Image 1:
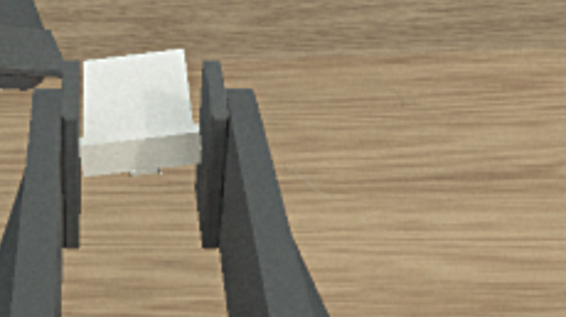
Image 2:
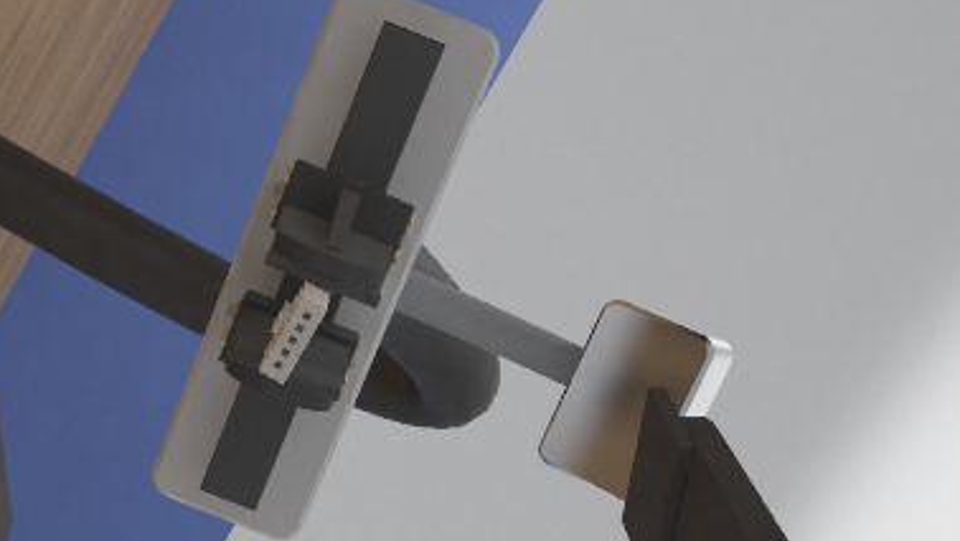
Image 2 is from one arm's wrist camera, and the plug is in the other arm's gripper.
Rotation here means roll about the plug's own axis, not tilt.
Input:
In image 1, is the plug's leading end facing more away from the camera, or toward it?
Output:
Away
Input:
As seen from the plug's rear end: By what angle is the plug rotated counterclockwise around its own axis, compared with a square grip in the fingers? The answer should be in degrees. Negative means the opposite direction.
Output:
9
